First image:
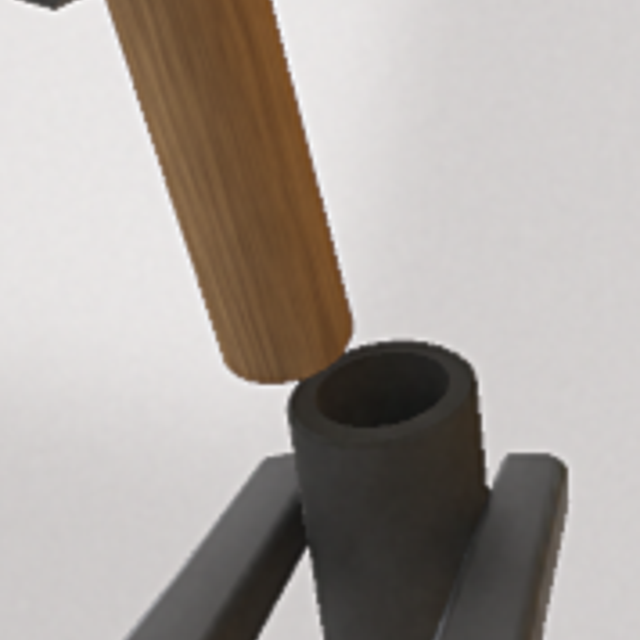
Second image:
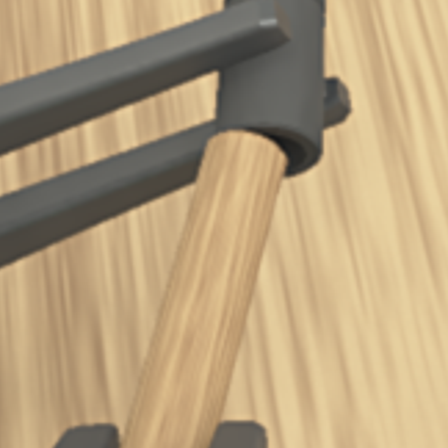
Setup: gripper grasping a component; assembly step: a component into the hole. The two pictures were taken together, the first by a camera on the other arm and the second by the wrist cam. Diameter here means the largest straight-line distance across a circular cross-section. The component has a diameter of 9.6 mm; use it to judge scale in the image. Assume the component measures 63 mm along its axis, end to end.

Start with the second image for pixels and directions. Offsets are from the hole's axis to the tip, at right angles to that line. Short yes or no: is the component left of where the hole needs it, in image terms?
Yes

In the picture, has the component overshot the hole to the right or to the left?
It has overshot to the left.

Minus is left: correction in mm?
2.4 mm

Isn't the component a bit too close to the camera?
Yes

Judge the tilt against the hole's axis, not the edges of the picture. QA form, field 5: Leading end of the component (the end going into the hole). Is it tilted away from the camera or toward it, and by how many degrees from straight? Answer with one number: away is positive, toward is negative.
-5.0°

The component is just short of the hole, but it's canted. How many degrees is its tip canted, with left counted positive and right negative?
-10.6°
